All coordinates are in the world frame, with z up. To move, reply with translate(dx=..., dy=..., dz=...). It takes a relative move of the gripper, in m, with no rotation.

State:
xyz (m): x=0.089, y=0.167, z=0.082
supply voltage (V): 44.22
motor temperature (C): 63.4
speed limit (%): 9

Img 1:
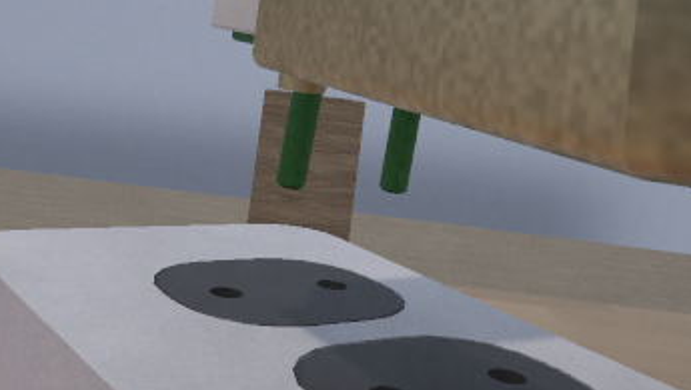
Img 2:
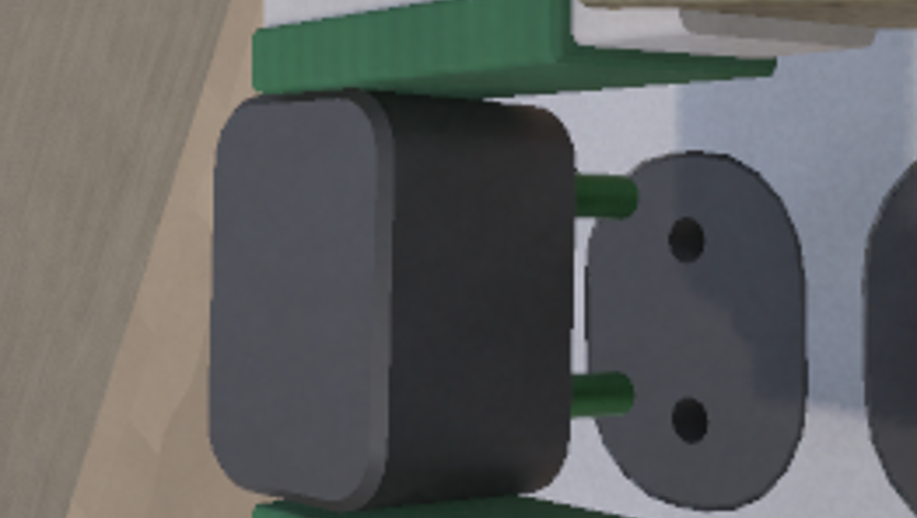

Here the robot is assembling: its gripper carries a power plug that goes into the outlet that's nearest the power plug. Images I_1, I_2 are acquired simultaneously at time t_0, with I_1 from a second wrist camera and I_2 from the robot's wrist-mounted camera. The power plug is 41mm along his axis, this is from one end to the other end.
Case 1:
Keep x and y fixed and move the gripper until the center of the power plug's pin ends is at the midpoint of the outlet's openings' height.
translate(dx=0.000, dy=0.000, dz=-0.016)

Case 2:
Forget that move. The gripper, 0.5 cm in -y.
translate(dx=0.000, dy=-0.005, dz=0.000)
